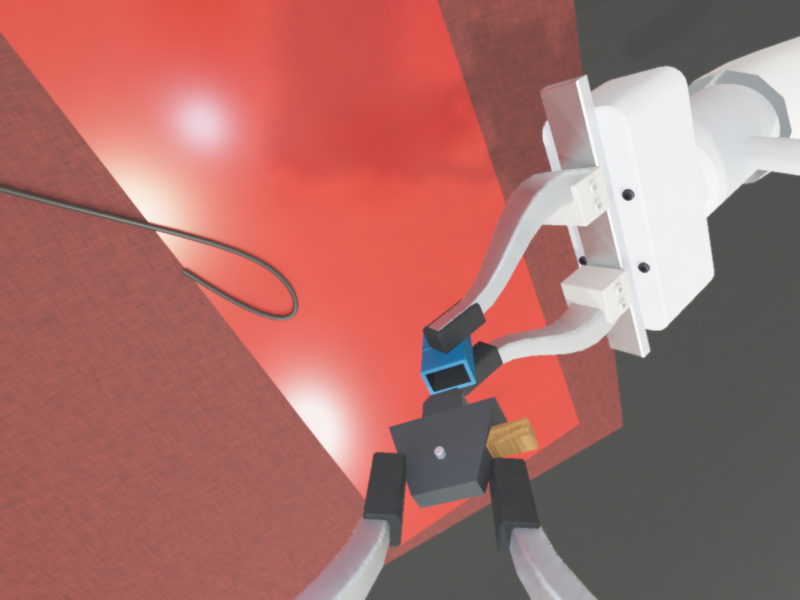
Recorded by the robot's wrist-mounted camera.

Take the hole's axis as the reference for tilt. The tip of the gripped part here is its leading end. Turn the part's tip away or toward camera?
away
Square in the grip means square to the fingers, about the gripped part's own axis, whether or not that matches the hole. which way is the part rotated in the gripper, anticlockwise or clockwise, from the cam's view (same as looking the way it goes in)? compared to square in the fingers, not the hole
anticlockwise
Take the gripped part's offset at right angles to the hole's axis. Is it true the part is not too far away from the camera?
Yes
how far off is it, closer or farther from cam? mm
closer, 2 mm
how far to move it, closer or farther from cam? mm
farther, 2 mm
